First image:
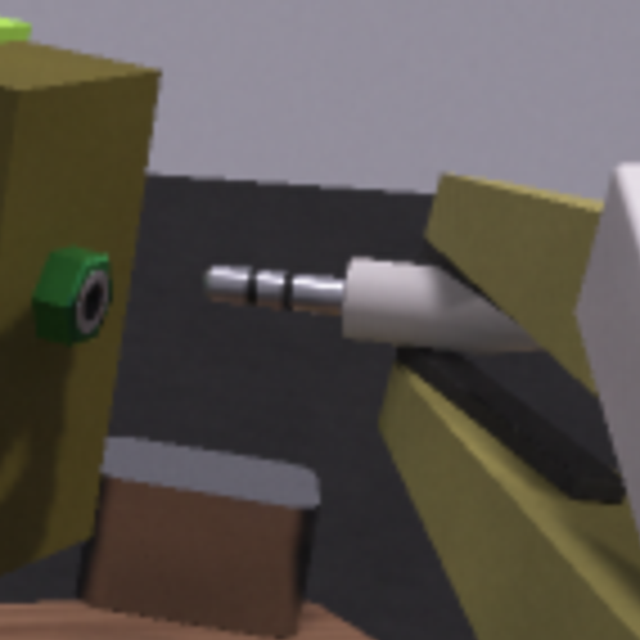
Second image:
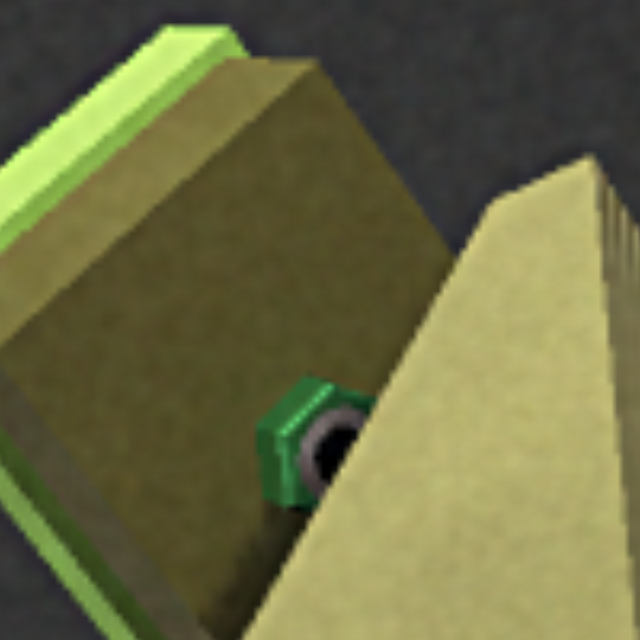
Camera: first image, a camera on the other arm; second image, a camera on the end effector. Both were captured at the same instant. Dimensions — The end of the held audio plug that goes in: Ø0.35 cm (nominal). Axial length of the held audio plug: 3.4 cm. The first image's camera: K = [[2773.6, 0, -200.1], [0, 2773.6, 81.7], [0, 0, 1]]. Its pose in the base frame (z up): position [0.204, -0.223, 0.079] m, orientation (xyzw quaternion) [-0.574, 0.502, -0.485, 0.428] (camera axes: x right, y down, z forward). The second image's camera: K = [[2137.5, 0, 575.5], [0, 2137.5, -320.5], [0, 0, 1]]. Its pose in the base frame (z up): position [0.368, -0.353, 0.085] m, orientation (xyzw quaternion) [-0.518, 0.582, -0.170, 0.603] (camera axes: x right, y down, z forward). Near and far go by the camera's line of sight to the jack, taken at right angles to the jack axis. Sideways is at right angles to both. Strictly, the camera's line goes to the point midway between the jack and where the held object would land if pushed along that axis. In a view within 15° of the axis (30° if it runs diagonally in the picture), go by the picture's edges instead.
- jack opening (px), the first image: [92, 301]
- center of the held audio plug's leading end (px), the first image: [206, 282]
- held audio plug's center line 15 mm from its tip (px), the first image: [359, 299]
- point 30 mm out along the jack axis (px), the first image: [372, 377]
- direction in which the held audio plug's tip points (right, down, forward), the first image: [-0.94, -0.09, 0.33]
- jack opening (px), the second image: [340, 455]
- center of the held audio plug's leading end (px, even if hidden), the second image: [416, 395]
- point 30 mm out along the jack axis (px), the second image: [567, 542]
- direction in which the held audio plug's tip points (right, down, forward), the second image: [-0.64, 0.33, 0.70]
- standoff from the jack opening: 10.2 mm
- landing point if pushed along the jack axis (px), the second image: [348, 374]
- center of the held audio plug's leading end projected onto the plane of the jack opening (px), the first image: [115, 258]
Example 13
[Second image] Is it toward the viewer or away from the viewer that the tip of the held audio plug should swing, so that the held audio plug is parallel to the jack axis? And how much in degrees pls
Hard to tell from this view: probably between 7 deg toward and 26 deg away. I'd look again from closer, or from another side.
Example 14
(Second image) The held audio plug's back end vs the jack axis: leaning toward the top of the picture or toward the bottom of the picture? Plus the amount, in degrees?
Hard to tell from this view: somewhere between 43 deg up and 10 deg up. I'd look again from closer, or from another side.
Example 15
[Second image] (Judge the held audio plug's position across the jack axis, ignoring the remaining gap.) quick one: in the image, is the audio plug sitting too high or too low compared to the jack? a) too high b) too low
a
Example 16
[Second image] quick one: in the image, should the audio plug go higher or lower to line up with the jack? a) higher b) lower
b
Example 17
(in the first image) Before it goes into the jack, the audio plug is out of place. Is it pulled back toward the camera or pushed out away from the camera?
Pushed out
